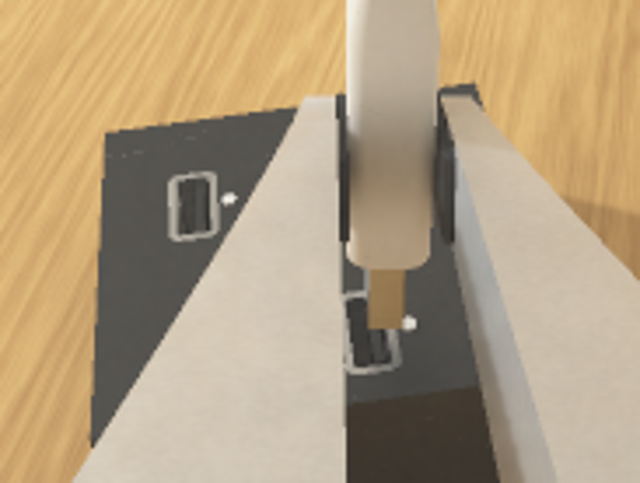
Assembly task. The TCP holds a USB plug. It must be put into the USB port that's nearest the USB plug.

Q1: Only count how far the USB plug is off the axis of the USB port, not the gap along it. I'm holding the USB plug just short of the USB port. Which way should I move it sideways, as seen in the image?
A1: Left.

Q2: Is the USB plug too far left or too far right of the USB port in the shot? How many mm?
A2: Right, 2.5 mm

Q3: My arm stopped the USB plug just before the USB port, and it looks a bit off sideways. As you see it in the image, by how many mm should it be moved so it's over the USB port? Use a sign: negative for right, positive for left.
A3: +2.5 mm

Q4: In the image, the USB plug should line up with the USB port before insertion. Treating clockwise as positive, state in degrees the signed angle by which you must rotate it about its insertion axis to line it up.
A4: -5°

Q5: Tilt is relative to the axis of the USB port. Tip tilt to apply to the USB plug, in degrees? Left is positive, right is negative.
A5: -6°

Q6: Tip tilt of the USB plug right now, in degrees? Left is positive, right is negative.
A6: +6°

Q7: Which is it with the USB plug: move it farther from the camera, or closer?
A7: Move it farther from the camera, 1.4 mm.

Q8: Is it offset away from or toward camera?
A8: Toward

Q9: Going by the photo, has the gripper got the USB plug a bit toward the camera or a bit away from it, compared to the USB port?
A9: A bit toward the camera, 1.4 mm.
